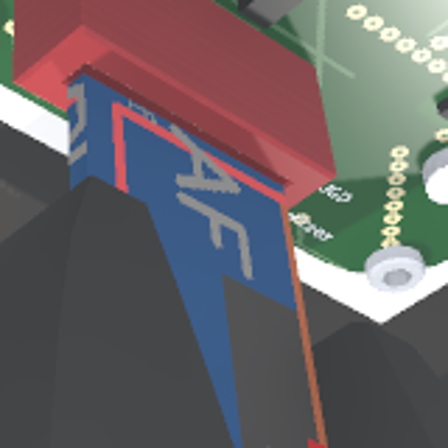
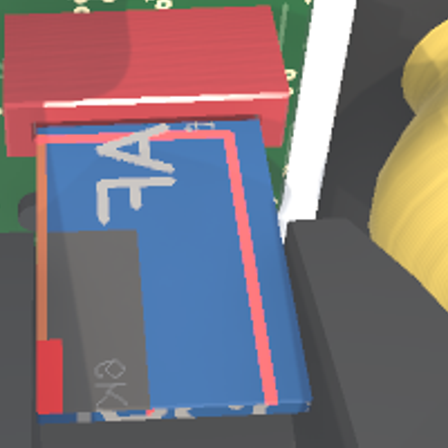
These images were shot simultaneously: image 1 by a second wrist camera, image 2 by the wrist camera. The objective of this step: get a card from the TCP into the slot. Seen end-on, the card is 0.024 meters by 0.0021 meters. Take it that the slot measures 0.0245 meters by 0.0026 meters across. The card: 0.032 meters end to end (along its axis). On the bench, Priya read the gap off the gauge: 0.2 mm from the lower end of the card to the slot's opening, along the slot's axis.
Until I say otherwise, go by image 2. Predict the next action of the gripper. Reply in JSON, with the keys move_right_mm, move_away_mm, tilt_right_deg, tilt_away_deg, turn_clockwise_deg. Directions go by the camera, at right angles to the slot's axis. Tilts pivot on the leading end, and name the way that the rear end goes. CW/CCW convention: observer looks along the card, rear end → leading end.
{"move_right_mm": -0.2, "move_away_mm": 0.1, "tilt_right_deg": 0, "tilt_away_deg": 0, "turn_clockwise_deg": 0}
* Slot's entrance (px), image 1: x=181, y=134
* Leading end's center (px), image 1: x=179, y=136
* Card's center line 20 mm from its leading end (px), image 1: x=200, y=340
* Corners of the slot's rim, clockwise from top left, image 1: x=65, y=82, x=85, y=65, x=289, y=183, x=268, y=197
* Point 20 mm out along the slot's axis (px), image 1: x=201, y=337
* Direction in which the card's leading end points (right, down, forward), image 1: [-0.06, -0.63, 0.77]
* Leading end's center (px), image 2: x=148, y=128
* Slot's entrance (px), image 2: x=146, y=127
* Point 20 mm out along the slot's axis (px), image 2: x=162, y=290
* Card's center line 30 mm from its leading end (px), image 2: x=172, y=391
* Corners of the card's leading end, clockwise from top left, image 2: x=37, y=126, x=259, y=118, x=257, y=131, x=37, y=138
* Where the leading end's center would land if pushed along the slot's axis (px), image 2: x=148, y=127
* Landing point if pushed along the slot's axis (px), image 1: x=179, y=134
